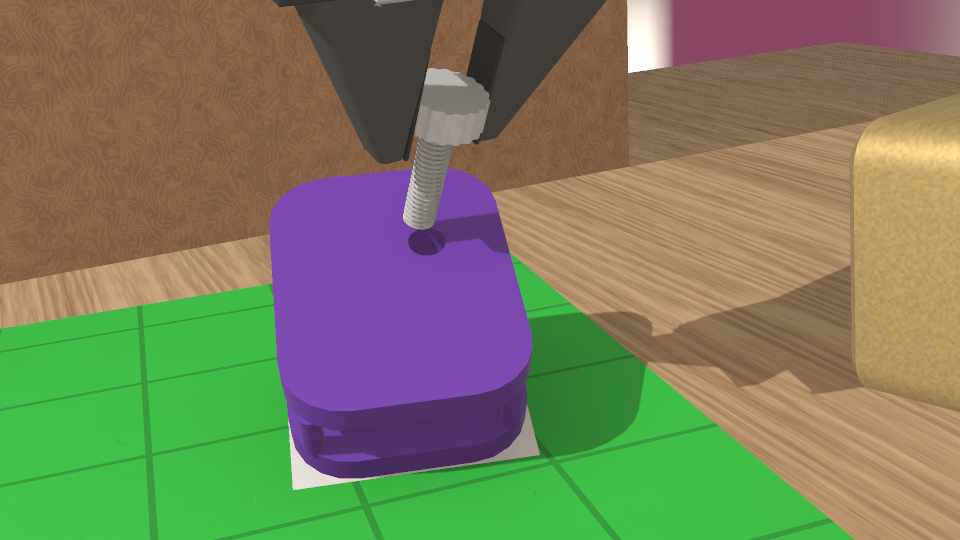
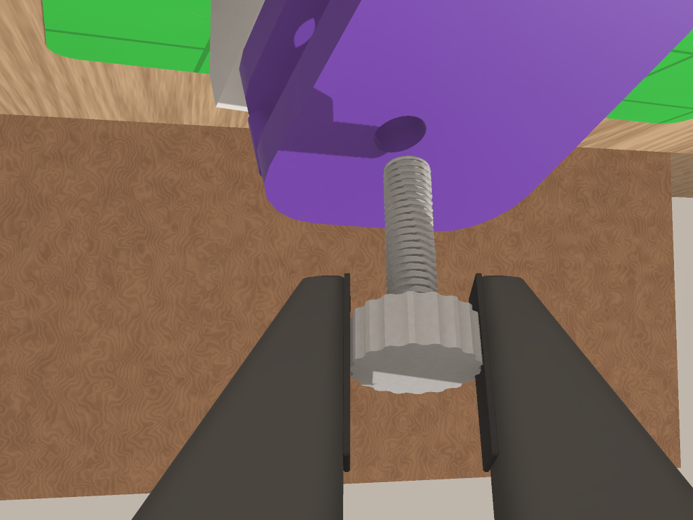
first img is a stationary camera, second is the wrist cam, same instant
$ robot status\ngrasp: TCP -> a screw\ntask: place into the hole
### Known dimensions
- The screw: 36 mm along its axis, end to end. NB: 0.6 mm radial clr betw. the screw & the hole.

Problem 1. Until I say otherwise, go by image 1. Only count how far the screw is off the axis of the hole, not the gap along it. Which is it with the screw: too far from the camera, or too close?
Too far from the camera, 2.7 mm.
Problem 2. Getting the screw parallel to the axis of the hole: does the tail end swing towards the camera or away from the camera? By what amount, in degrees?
towards, 7°
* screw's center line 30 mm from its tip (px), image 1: (442, 113)
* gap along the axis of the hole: 4.8 mm
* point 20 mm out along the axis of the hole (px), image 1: (425, 180)
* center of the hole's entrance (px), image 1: (426, 241)
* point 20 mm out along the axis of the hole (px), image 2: (433, 234)
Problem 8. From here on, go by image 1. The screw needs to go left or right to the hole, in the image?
Right
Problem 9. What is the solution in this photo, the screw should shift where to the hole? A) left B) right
B
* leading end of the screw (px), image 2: (406, 169)
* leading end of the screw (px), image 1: (418, 219)
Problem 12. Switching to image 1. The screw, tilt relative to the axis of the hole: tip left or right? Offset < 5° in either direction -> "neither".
left
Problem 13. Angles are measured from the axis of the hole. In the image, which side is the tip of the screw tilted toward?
Left
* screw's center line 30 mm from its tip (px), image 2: (413, 333)
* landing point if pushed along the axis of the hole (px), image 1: (418, 233)
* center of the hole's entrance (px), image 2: (399, 134)
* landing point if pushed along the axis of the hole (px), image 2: (399, 146)
